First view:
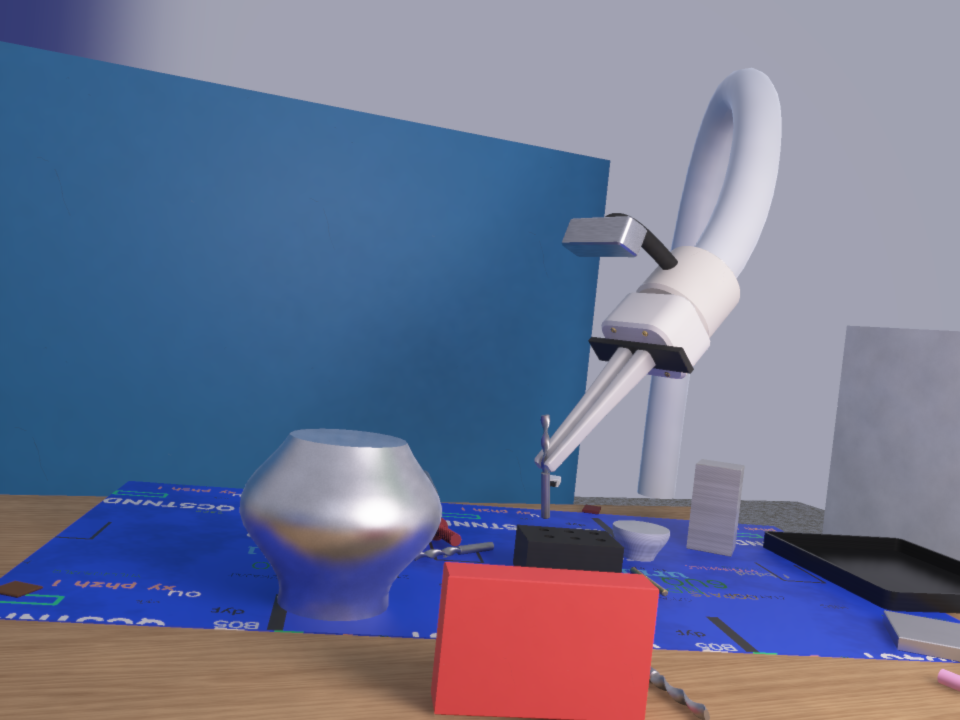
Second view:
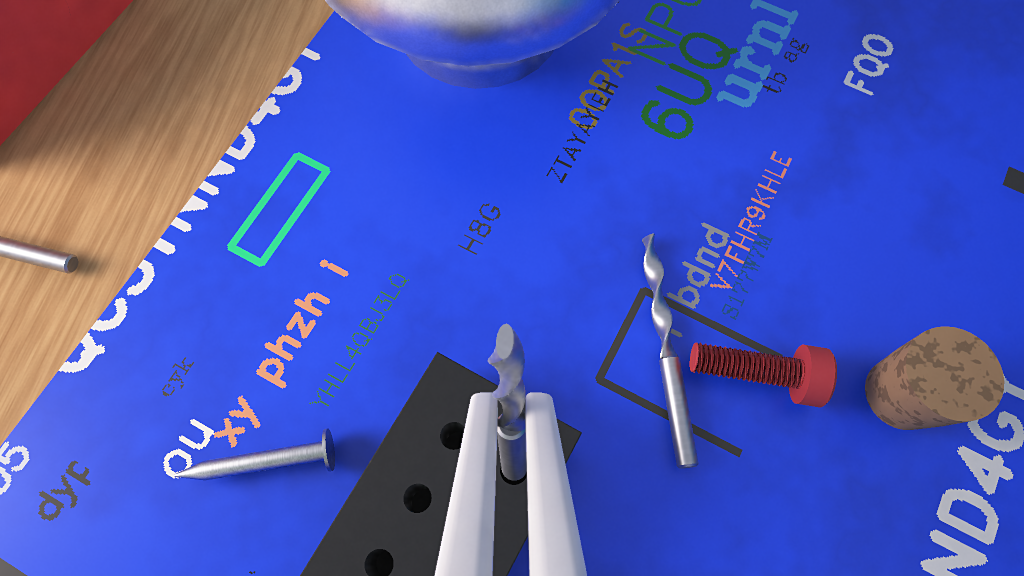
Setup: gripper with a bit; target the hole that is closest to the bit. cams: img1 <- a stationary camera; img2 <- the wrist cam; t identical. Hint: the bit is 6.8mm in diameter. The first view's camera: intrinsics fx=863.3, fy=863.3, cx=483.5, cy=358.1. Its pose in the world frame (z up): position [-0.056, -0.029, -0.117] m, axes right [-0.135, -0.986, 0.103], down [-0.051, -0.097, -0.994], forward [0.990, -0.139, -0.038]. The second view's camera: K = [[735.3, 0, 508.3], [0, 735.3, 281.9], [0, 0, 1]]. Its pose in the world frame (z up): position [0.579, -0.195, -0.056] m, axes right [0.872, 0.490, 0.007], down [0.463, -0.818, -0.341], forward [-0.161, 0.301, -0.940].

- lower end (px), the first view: [545, 517]
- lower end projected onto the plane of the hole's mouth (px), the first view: [544, 529]
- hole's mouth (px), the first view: [543, 529]
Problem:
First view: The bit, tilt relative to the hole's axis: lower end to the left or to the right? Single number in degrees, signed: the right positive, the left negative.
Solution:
6
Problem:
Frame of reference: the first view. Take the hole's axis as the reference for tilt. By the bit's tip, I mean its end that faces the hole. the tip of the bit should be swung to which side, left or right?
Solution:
left
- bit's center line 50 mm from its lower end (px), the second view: [509, 400]
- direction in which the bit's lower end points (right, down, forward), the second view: [0.03, 0.50, 0.87]
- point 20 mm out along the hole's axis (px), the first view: [546, 503]
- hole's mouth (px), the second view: [513, 470]
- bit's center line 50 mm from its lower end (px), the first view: [545, 453]
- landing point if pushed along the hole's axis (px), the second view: [513, 471]
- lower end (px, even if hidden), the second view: [514, 468]
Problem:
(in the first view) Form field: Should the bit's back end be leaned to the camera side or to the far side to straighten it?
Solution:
The back end should be leaned 8° to the far side.
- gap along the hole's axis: 0.009 m
